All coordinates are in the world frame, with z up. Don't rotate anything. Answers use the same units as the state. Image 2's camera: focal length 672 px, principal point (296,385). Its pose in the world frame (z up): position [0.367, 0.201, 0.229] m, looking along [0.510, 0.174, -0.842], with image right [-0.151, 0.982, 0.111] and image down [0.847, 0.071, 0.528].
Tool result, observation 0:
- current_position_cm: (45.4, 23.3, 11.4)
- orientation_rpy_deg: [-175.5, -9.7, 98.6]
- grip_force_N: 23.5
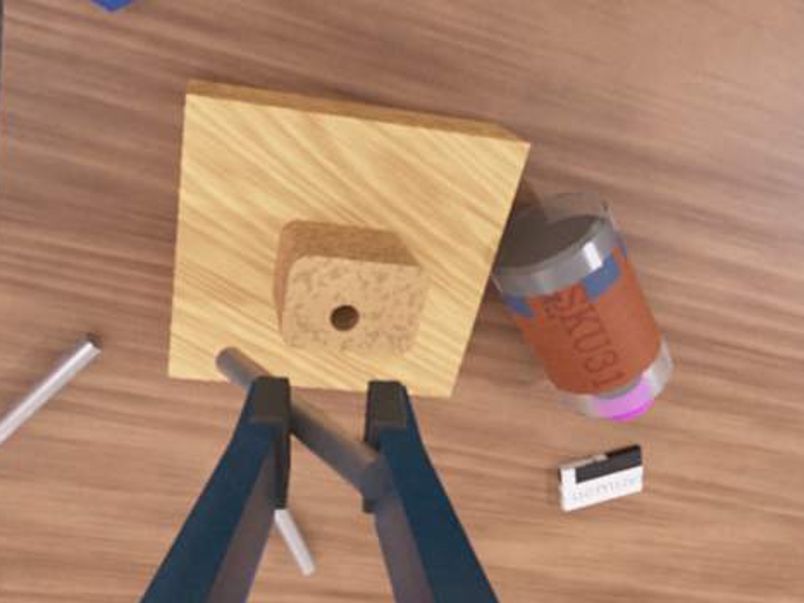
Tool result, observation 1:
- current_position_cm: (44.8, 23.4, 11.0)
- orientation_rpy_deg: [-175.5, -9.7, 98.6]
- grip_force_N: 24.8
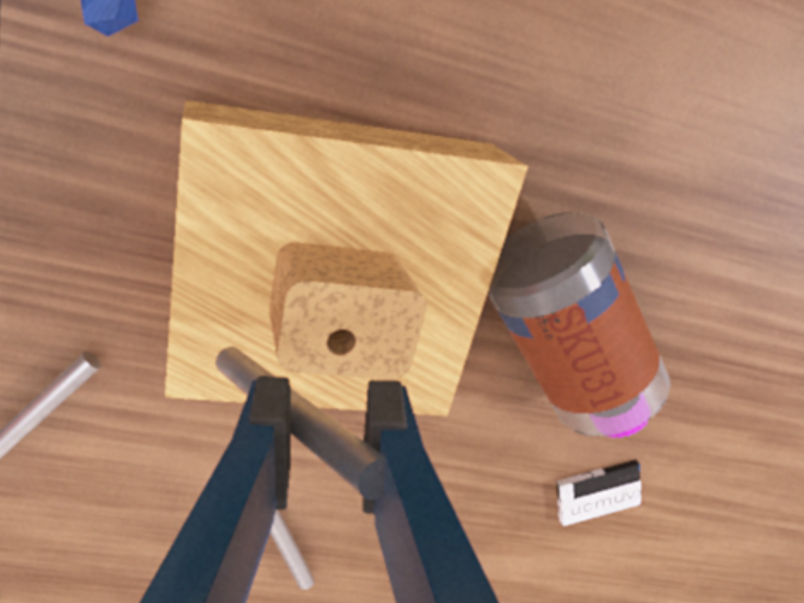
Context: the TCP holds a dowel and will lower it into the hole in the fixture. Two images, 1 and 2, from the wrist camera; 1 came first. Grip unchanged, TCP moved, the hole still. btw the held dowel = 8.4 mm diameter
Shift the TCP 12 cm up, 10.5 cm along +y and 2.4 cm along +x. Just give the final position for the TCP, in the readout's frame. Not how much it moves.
(47.2, 33.9, 23.0)
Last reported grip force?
24.8 N
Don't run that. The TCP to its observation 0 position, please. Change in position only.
(0.6, -0.1, 0.4)
